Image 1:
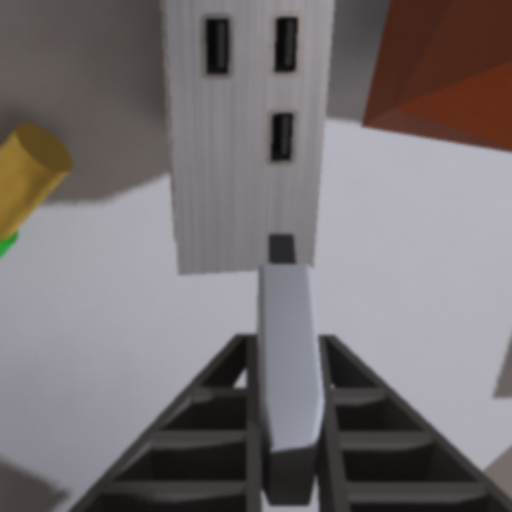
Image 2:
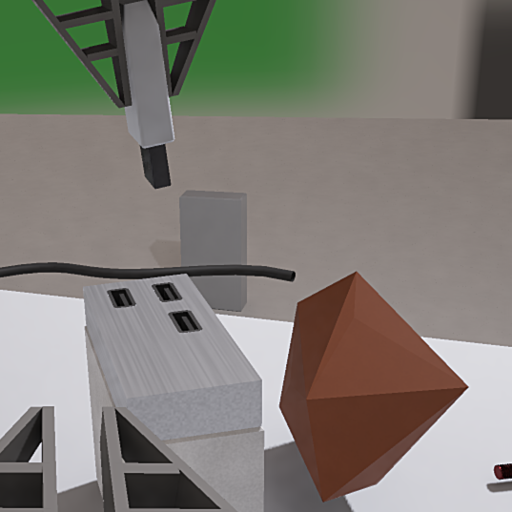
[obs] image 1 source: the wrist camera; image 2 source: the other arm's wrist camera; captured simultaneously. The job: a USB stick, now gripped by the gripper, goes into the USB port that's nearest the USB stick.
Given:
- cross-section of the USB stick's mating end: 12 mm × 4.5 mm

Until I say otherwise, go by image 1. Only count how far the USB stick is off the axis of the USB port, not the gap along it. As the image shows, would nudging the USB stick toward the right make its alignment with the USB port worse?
No
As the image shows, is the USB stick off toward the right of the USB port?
No
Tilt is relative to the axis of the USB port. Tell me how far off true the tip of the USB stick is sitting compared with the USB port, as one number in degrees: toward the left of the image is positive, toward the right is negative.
-6.1°
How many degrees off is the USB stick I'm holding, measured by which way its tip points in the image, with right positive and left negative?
6.1°
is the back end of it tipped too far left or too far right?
left
